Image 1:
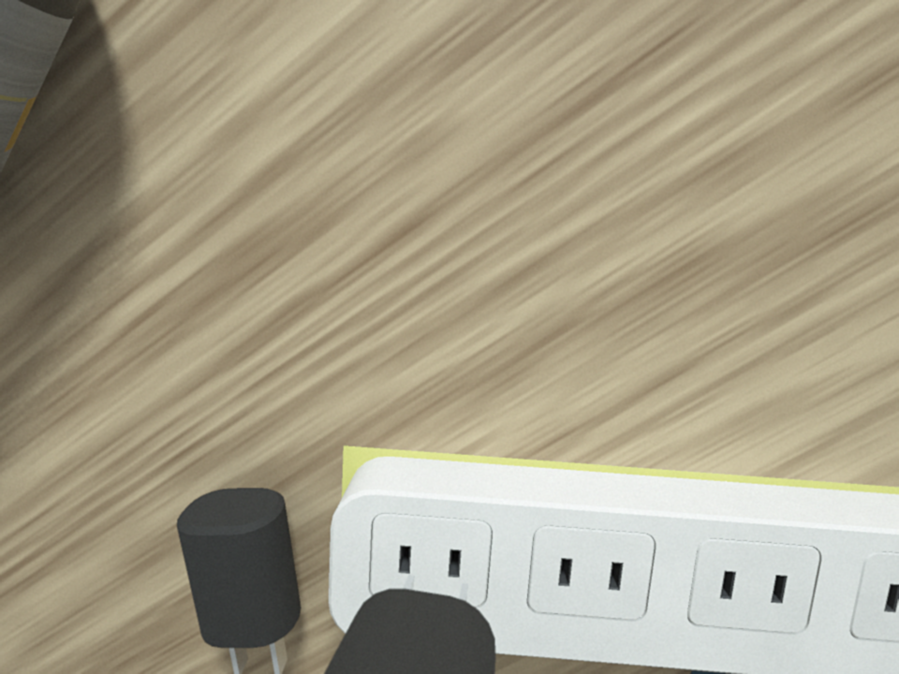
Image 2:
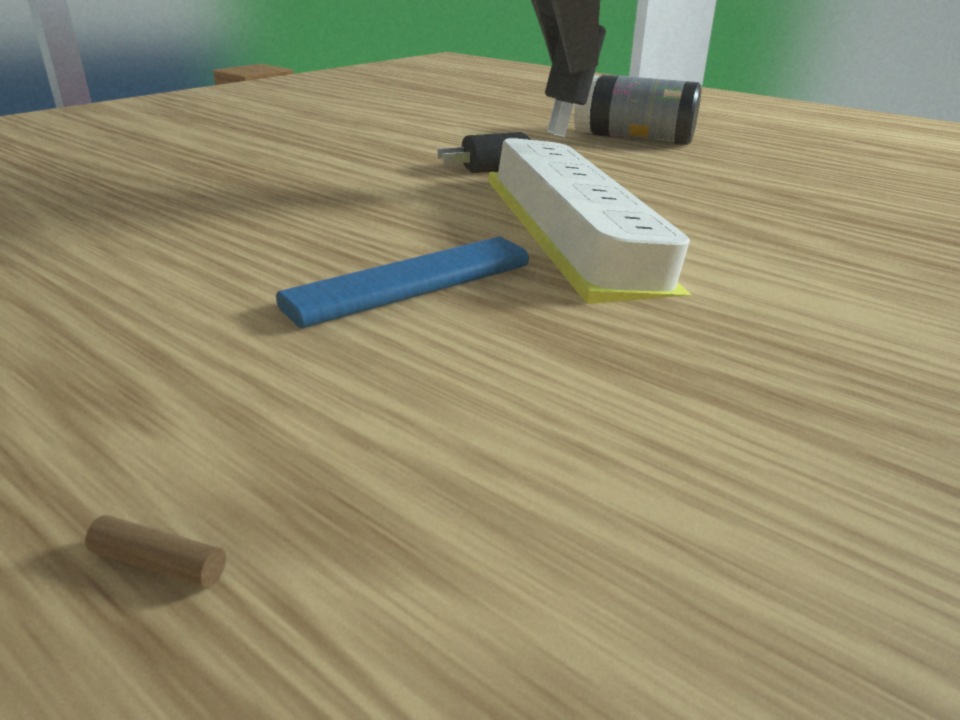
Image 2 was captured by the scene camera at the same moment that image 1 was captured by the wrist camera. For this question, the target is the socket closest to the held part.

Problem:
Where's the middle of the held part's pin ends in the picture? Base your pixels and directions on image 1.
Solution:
(437, 591)

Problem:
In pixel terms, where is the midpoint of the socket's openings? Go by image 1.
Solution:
(429, 561)

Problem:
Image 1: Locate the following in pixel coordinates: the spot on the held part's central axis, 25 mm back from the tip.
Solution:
(417, 661)

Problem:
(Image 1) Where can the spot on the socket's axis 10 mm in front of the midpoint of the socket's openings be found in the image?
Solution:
(426, 586)

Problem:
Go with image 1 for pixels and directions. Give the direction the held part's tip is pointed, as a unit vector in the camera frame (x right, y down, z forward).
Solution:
[0.12, -0.03, 0.99]

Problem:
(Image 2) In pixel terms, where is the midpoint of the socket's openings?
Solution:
(552, 151)

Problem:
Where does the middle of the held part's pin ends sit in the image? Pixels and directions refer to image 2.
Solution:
(555, 134)

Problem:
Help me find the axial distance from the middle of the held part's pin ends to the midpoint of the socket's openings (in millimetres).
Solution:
10 mm

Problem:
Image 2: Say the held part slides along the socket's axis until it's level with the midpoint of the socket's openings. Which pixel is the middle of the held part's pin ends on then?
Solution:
(552, 152)

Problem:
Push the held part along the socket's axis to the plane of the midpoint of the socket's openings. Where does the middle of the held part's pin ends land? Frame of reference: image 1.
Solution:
(439, 565)

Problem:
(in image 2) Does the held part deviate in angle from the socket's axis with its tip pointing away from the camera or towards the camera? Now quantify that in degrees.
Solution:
Towards, 7.8 degrees

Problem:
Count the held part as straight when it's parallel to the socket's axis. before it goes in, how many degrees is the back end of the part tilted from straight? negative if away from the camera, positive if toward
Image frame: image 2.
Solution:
-7.8°

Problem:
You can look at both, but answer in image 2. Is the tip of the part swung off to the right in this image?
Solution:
No.

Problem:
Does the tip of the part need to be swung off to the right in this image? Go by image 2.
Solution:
Yes.

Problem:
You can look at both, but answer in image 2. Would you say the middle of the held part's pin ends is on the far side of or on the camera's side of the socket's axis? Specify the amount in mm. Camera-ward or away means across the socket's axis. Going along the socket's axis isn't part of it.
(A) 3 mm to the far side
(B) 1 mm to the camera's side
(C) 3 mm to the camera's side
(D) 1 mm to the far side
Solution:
C

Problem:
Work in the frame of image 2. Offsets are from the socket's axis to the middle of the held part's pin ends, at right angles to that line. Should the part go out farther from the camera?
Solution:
Yes

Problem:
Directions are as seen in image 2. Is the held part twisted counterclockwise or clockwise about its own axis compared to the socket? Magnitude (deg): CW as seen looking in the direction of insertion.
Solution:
Clockwise, 1.0 degrees
